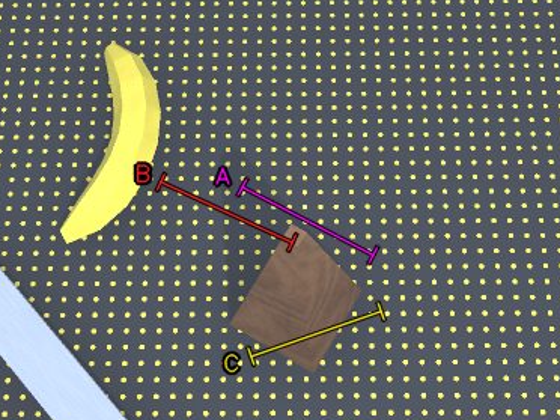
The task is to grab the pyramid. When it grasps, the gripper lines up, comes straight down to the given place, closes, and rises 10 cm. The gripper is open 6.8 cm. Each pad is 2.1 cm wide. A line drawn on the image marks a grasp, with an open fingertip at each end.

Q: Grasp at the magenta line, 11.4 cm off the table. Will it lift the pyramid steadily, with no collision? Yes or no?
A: Yes
